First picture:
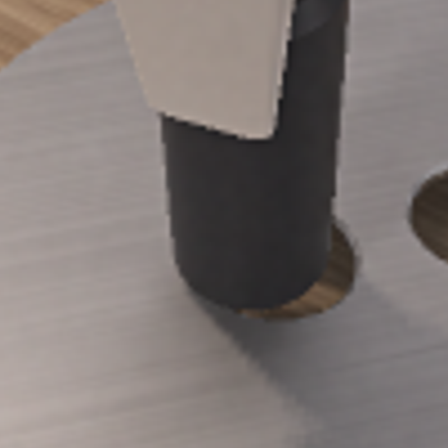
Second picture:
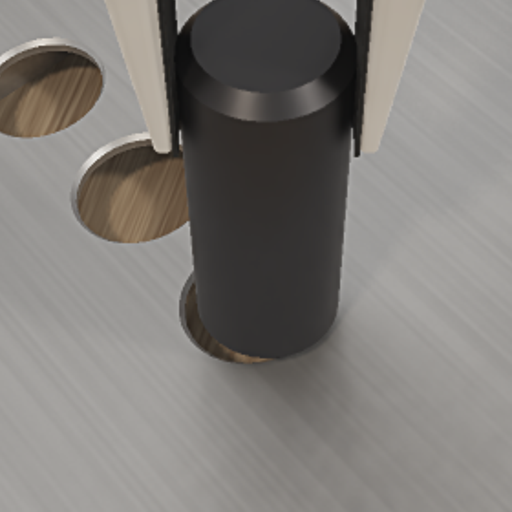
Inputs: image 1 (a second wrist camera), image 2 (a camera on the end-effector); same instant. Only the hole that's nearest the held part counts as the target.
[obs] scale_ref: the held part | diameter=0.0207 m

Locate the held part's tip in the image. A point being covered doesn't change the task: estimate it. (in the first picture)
(251, 255)
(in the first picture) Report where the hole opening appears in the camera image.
(276, 256)
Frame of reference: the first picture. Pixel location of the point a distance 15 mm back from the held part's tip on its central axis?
(251, 175)
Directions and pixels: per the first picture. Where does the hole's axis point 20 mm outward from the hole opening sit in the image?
(286, 133)
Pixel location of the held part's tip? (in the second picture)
(267, 308)
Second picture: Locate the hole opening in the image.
(253, 300)
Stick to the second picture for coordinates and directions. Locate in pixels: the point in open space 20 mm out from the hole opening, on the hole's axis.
(231, 203)
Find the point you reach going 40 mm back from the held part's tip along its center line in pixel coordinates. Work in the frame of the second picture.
(266, 85)
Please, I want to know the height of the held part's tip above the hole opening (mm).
1.2 mm
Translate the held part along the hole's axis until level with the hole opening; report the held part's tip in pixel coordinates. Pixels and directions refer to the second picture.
(269, 313)
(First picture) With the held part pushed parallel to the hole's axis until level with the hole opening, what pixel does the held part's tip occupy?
(251, 262)
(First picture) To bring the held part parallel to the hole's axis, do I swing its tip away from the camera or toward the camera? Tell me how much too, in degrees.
Toward, 7°
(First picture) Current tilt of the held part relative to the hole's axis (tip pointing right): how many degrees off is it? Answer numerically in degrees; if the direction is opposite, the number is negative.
2
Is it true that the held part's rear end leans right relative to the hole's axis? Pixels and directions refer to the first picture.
No
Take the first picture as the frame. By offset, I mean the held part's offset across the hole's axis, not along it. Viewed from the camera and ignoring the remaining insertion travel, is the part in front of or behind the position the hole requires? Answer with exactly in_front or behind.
in_front
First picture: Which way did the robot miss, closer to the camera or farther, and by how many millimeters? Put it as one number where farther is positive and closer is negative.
-1.4 mm
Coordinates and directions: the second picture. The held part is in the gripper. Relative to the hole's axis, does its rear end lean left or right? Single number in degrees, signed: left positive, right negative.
-7
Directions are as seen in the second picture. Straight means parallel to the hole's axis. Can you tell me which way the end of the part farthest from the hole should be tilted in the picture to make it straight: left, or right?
Left
